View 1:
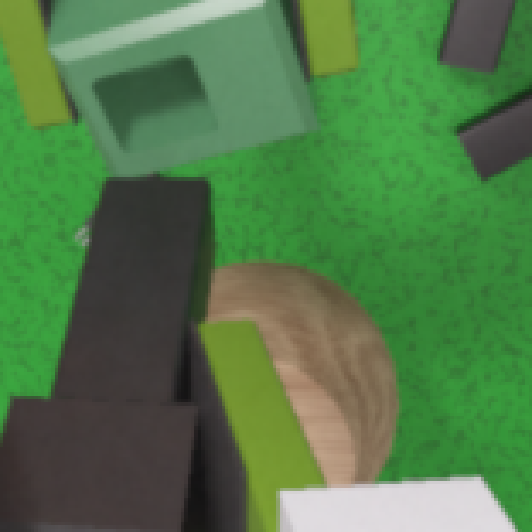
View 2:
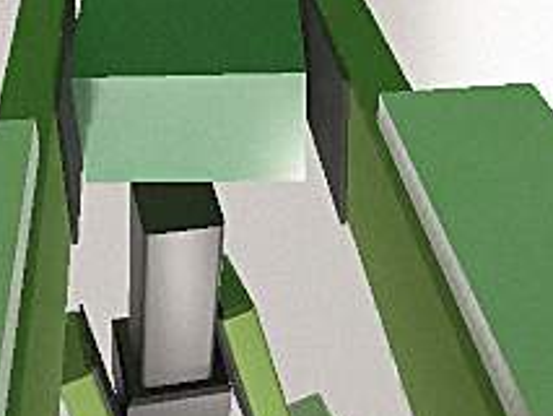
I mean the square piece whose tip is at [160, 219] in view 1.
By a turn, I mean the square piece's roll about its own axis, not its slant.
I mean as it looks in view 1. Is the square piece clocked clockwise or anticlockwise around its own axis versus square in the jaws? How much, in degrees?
5 degrees anticlockwise
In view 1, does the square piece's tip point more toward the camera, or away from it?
away
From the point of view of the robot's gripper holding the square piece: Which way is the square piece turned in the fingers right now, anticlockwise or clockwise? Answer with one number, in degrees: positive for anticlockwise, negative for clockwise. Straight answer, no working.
5
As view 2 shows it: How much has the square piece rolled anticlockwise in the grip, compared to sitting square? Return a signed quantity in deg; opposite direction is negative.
-5
